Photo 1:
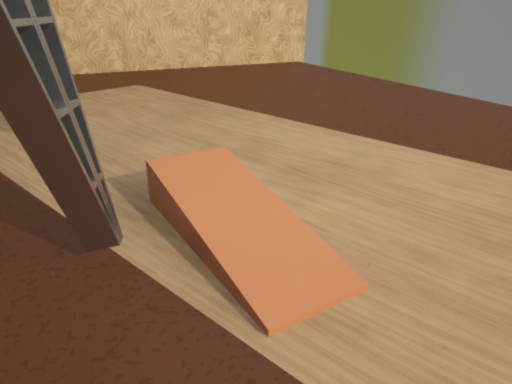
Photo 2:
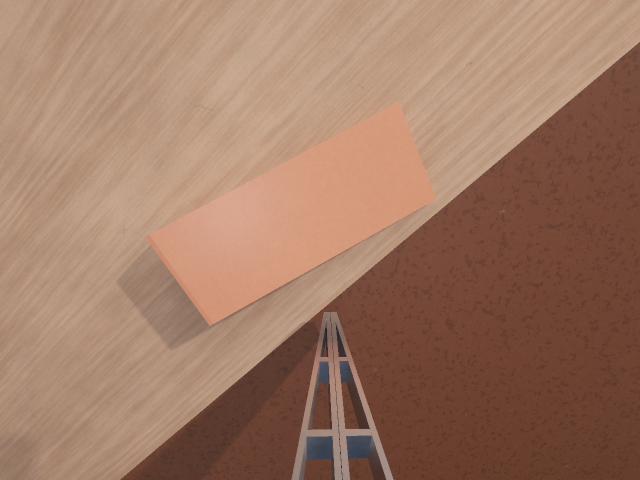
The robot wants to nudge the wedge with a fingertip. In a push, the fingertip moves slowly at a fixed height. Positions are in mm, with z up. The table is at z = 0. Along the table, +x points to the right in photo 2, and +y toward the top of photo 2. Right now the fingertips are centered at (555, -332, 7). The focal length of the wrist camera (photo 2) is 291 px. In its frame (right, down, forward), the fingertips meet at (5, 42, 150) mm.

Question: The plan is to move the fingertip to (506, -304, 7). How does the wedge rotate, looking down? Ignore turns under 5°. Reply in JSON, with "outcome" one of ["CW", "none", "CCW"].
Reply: {"outcome": "CW"}

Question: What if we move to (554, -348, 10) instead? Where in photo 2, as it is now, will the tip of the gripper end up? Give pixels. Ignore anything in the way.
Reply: (328, 353)

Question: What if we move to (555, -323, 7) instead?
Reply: (330, 306)

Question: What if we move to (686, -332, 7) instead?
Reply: (579, 318)
